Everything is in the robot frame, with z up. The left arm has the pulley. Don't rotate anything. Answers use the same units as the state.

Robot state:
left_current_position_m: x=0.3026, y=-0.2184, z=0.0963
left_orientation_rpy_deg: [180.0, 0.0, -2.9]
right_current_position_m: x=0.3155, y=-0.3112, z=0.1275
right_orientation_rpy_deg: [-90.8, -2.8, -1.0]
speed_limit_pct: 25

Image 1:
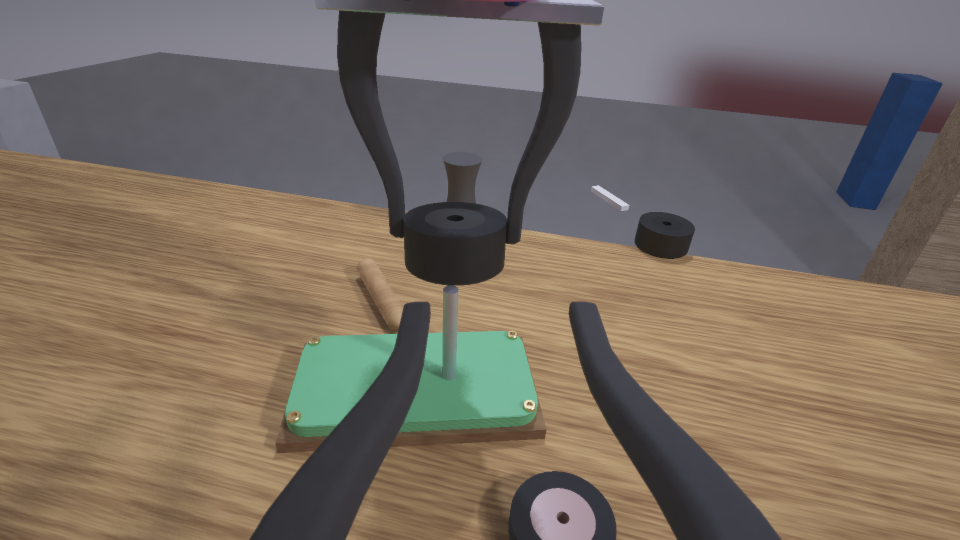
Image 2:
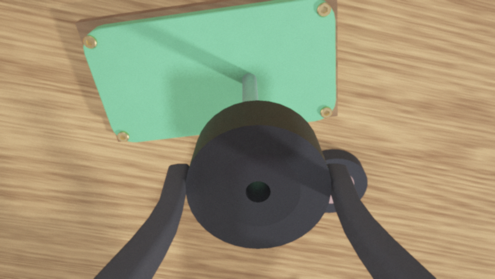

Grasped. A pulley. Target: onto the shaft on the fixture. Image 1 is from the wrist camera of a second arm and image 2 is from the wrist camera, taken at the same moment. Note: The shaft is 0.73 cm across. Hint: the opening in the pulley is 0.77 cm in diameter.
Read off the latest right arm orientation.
[-90.8, -2.8, -1.0]
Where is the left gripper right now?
x=0.3026, y=-0.2184, z=0.0963
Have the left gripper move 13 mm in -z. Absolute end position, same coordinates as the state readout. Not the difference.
x=0.3026, y=-0.2184, z=0.0833
